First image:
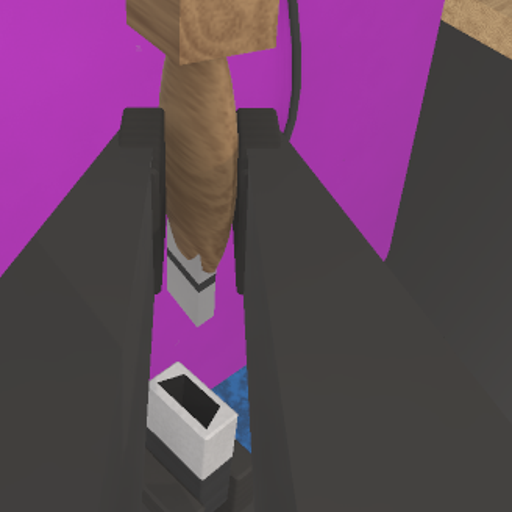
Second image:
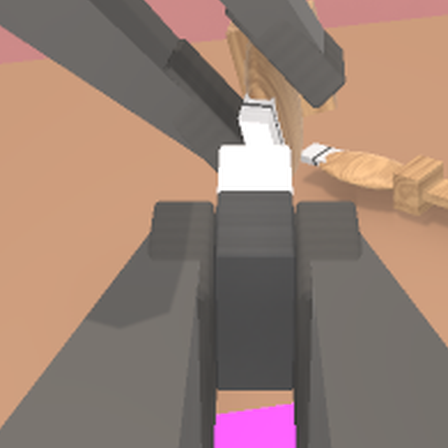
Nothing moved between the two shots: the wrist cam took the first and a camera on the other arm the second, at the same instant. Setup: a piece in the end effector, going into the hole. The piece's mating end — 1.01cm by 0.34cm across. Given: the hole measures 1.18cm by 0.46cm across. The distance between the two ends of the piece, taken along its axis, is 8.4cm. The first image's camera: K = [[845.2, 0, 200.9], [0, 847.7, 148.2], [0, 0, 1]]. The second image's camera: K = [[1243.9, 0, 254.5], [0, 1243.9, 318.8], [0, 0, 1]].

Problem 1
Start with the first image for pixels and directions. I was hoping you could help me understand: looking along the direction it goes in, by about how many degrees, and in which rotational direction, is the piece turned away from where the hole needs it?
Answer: 16° clockwise
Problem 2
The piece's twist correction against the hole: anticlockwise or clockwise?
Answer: The twist correction is anticlockwise.
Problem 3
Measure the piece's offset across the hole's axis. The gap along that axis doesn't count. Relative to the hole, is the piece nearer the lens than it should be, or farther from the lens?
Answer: Farther
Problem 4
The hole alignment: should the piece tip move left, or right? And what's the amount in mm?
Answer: Right, 1 mm
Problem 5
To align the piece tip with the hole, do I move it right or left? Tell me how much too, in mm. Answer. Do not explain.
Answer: Right, 1 mm
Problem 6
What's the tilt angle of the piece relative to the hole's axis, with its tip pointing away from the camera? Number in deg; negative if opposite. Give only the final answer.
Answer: -8
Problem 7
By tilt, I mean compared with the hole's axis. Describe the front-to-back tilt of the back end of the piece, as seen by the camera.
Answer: Leaning away from the camera
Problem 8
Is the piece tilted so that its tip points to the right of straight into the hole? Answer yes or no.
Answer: yes
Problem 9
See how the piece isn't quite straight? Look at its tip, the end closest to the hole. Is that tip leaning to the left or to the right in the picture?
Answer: Right
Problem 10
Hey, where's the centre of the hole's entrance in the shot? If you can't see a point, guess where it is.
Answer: (191, 397)
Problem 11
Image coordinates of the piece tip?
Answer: (191, 305)
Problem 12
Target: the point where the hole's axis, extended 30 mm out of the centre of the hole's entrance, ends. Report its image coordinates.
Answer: (202, 260)
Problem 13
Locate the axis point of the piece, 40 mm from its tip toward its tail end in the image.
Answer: (198, 55)
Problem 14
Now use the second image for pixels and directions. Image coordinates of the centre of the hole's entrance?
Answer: (255, 206)
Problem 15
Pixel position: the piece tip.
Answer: (262, 156)
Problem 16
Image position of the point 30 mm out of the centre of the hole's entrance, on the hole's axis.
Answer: (255, 101)
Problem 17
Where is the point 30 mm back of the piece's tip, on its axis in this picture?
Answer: (276, 93)
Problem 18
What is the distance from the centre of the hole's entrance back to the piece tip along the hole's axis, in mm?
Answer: 19 mm
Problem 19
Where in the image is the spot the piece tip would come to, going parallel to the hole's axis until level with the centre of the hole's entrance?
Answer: (263, 227)
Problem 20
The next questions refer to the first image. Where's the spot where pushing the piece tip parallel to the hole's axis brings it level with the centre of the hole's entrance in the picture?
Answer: (185, 385)
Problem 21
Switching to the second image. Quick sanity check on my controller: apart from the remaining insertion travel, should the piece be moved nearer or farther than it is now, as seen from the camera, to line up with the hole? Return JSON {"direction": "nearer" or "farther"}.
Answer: {"direction": "nearer"}
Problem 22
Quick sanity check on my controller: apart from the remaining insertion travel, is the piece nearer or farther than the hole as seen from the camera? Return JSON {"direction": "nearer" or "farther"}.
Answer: {"direction": "farther"}
